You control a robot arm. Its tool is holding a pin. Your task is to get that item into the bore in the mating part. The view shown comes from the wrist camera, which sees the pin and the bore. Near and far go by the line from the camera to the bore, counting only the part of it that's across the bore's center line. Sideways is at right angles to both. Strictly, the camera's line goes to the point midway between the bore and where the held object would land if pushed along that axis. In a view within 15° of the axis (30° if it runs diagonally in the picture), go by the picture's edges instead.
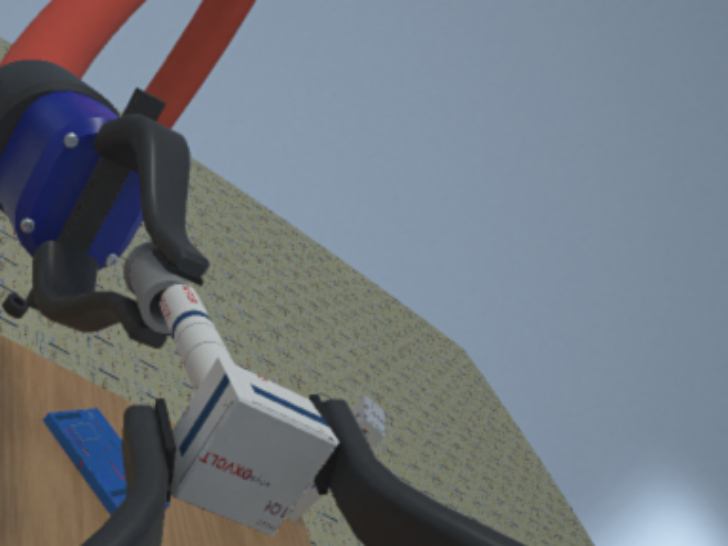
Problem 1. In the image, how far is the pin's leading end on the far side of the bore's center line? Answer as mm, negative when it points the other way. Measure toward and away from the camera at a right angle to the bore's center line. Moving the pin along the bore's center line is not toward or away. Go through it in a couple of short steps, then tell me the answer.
Tip at (179, 302), bore at (168, 307)
Gap along the axis ≈ 14.8 mm
Pushed straight in, it lands at (170, 282)
Its miss has a component of 22.0 px to the near side
Scale that way ≈ 3.61 px/mm
Offset = 22.0 / 3.61 = 6.1 mm
Answer: -6.1
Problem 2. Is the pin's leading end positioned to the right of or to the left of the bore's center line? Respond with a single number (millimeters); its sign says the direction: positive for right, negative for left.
3.0
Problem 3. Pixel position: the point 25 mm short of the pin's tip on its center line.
(198, 342)
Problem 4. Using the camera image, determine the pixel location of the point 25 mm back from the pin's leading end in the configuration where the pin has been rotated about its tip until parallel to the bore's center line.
(198, 342)
